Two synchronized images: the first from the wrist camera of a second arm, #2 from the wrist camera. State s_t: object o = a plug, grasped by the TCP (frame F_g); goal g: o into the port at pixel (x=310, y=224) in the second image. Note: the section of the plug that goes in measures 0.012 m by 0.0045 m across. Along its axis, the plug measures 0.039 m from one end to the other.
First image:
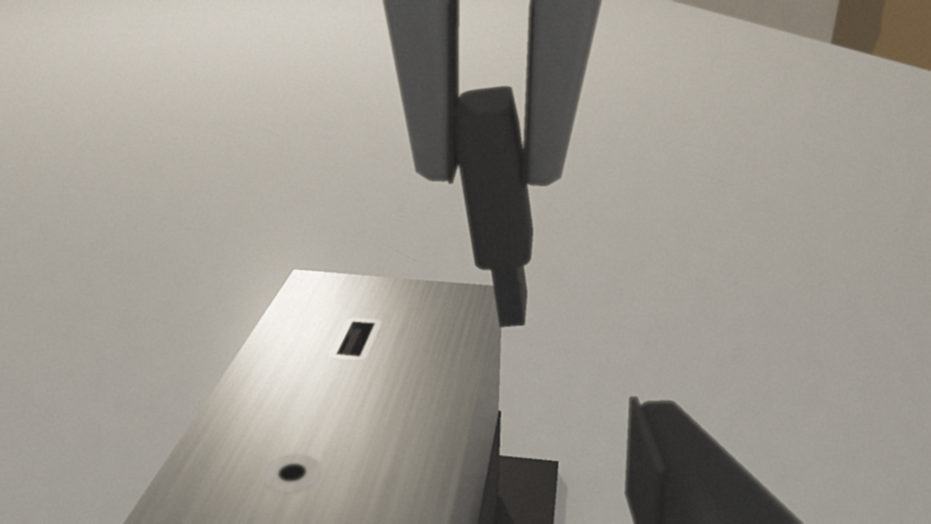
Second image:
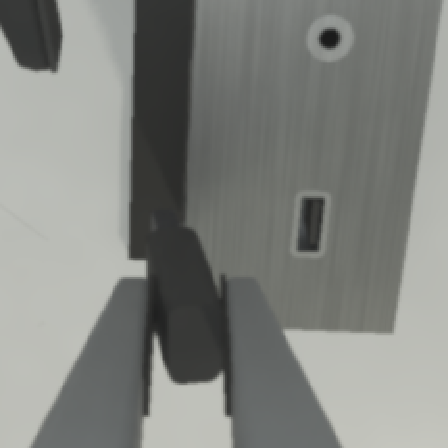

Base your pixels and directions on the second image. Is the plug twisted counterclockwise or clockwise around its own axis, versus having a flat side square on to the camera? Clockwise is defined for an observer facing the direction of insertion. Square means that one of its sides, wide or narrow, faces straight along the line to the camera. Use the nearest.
Clockwise
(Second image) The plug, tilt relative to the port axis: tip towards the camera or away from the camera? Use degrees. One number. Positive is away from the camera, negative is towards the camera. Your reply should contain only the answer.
-2
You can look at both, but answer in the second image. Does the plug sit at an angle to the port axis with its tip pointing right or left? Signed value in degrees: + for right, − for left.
-9
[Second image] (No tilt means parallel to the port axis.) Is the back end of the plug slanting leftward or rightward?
It slants rightward.
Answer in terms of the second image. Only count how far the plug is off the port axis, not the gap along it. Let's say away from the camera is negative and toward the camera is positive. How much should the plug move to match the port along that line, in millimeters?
-5 mm
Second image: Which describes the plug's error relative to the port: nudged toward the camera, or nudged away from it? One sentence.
It's nudged toward the camera.
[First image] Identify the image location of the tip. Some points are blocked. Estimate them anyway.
(514, 310)
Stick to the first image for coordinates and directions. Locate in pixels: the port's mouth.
(356, 338)
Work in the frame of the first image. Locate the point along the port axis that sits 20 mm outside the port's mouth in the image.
(350, 242)
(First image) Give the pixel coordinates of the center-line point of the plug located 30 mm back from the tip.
(491, 150)
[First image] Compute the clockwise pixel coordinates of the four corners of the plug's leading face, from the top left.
(503, 295), (527, 293), (525, 326), (499, 328)
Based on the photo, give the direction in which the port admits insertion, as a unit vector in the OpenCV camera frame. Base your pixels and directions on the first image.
[-0.01, 0.89, 0.46]
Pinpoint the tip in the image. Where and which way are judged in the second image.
(162, 236)
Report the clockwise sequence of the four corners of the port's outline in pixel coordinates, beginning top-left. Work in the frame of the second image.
(301, 196), (325, 197), (319, 252), (296, 251)
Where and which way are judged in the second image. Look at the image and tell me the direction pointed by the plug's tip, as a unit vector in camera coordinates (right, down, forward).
[-0.16, -0.43, 0.89]
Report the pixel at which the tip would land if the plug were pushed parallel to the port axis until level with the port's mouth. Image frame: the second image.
(163, 216)
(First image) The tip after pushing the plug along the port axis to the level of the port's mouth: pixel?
(512, 353)
